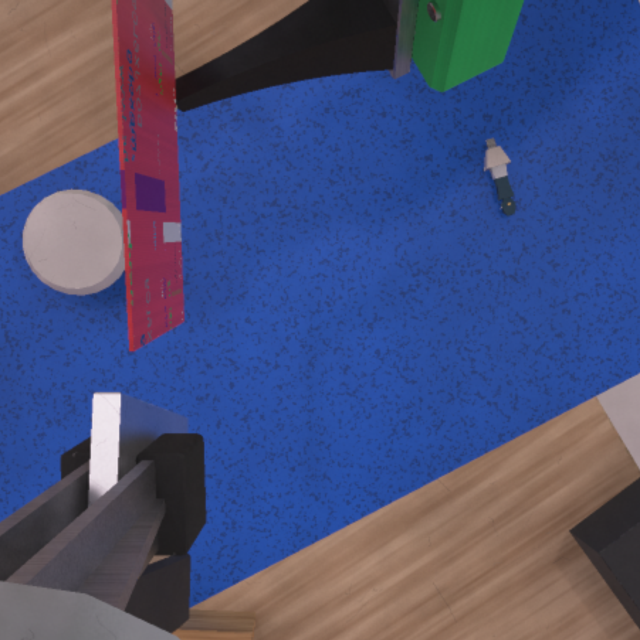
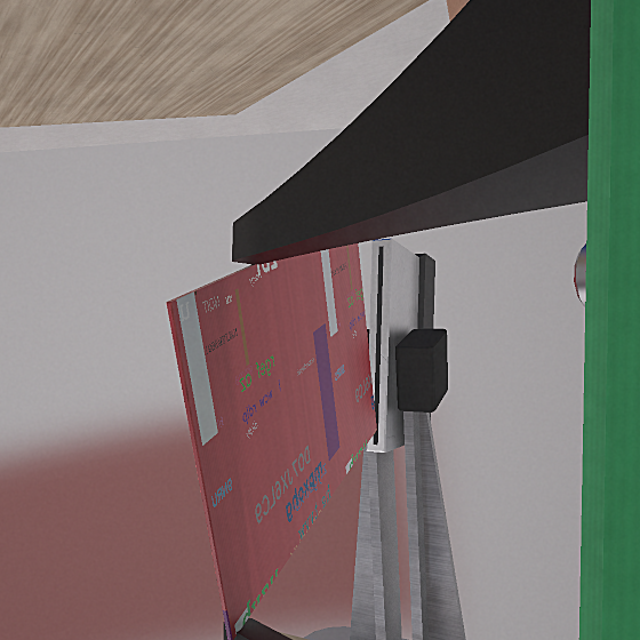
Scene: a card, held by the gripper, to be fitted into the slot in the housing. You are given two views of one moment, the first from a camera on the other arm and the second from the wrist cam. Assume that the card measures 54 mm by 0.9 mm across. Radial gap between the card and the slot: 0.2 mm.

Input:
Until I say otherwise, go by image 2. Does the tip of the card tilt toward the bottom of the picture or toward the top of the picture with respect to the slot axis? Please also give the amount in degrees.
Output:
18 degrees up
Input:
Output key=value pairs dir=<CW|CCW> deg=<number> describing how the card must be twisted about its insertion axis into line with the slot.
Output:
dir=CW deg=2
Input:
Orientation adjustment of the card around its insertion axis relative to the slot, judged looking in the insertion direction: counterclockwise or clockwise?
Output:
clockwise
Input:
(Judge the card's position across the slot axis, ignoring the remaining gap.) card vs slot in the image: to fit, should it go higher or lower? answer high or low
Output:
low
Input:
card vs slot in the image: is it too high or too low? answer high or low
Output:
high
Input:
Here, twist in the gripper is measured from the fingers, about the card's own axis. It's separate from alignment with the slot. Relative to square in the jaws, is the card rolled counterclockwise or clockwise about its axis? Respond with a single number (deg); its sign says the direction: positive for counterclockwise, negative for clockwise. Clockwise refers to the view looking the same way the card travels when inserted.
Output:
1
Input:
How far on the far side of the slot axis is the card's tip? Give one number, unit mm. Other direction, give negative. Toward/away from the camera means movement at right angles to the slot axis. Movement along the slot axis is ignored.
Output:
-1
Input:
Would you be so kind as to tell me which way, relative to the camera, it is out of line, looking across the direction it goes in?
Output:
Toward the camera
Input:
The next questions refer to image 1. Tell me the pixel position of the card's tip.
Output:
(160, 335)
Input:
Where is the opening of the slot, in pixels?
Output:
(148, 406)
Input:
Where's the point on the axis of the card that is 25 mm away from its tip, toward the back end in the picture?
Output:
(156, 228)
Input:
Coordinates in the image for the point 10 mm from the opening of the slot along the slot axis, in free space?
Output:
(150, 363)
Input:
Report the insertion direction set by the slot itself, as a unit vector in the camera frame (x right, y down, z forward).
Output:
[0.00, 0.99, -0.13]
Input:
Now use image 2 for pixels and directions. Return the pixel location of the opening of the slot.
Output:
(378, 345)
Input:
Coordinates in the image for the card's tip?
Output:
(365, 329)
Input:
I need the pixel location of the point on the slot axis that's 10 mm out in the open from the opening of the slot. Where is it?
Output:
(368, 344)
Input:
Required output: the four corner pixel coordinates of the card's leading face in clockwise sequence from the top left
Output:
(353, 226), (356, 225), (376, 424), (373, 424)
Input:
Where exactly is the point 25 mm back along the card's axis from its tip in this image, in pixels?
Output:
(333, 359)
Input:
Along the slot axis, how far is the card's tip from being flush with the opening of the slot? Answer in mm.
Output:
18 mm
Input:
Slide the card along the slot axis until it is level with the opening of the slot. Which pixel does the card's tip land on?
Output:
(383, 333)
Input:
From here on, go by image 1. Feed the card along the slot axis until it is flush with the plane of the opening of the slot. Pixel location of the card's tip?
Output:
(158, 407)
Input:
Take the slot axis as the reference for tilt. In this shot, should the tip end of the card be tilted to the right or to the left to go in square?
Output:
It should be tilted to the left.
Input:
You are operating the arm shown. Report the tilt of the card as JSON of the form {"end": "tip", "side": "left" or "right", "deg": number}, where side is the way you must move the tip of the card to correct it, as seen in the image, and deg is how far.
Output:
{"end": "tip", "side": "left", "deg": 4}
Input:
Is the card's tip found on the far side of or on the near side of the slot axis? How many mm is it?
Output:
3 mm to the far side
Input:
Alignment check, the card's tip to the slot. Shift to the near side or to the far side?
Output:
Near side
